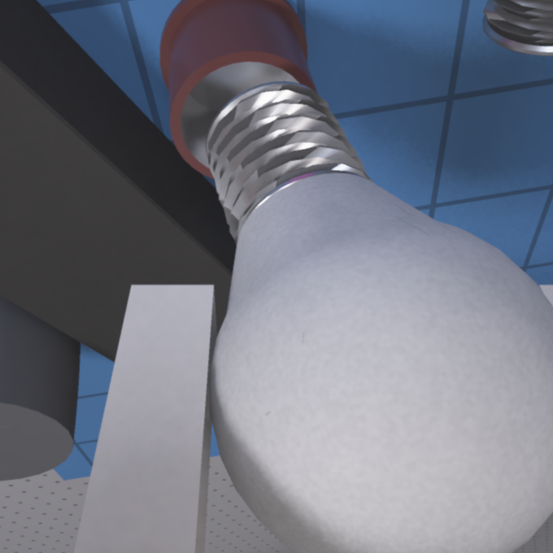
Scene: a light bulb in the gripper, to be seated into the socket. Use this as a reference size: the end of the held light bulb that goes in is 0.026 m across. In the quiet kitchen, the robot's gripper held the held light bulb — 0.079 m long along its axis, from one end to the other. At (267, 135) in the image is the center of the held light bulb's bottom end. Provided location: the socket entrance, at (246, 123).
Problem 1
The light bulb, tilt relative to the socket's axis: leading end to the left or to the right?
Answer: Left
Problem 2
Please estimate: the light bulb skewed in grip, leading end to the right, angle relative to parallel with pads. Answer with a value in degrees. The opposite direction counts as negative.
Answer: -16
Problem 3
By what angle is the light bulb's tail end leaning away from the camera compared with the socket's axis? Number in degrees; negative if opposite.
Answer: 6
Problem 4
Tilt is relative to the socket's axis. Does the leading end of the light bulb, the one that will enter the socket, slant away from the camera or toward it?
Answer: toward
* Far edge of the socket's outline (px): (257, 174)
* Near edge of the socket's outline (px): (233, 63)
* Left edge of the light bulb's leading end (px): (210, 154)
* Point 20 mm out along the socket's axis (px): (257, 183)
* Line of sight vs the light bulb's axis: 42 degrees
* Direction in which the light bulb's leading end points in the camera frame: [-0.27, -0.76, 0.59]
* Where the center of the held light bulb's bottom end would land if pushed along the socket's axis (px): (261, 108)
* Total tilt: 10 degrees
